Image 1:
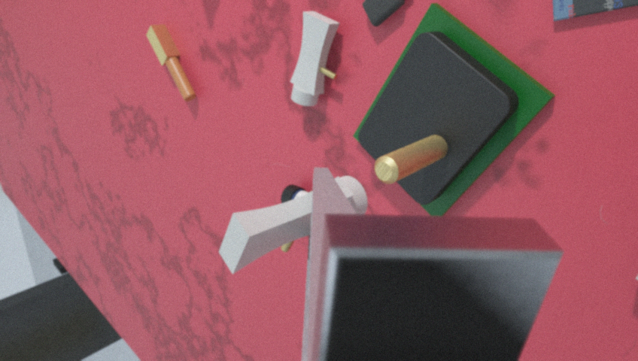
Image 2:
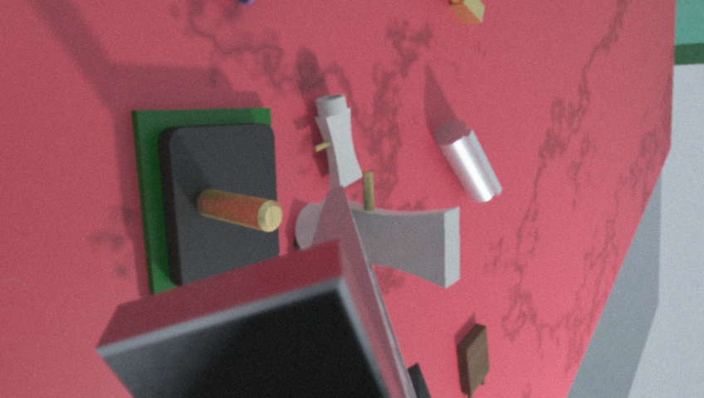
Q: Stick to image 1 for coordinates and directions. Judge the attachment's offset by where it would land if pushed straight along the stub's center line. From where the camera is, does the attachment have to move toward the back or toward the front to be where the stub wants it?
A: back
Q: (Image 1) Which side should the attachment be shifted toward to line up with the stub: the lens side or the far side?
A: the far side
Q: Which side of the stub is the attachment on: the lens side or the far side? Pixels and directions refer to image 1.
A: the lens side
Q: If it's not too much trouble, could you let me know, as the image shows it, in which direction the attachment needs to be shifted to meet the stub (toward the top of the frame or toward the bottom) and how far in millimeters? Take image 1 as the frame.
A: Toward the top of the frame, 3.5 mm
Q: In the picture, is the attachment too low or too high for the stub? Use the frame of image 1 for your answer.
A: It's too low in the picture.
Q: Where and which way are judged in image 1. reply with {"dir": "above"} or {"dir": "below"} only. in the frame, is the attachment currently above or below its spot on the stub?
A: {"dir": "below"}
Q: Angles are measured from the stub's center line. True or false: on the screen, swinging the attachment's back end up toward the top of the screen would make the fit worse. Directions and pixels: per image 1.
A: True
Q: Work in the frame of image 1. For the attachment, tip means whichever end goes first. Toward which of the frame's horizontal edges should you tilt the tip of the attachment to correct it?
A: Toward the top edge
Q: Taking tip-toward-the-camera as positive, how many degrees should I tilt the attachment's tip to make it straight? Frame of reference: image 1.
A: -3 degrees
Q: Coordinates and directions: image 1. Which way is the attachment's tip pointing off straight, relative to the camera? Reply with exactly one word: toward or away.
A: toward
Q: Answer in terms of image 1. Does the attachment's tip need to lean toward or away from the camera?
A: It needs to lean away from the camera.
